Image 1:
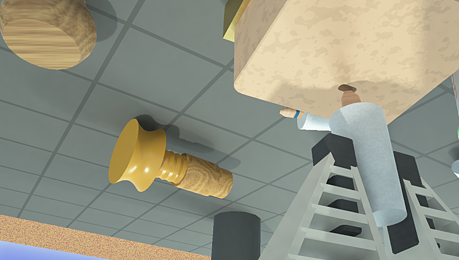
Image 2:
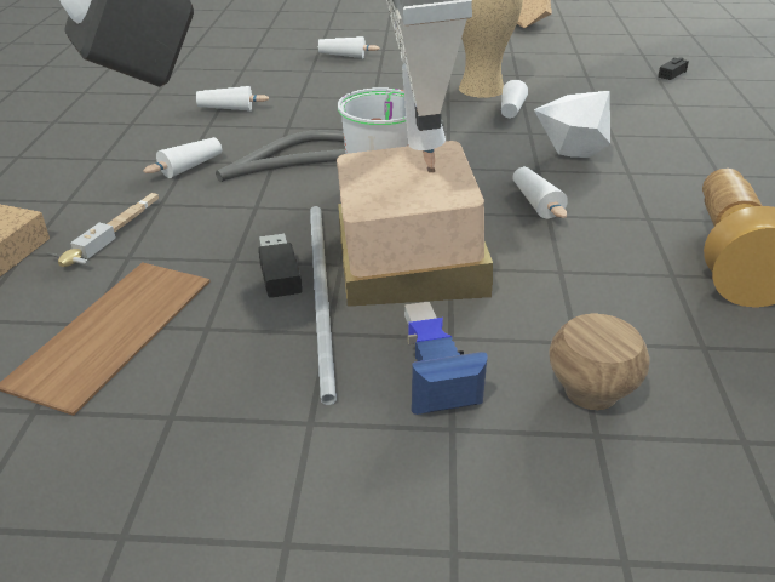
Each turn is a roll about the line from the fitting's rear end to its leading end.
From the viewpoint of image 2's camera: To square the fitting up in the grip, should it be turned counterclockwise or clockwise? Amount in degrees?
Clockwise, 31.8°
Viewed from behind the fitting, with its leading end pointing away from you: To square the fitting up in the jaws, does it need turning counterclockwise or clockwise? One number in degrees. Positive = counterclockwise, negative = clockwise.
-31.8
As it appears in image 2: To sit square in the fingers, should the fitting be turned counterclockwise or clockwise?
Clockwise
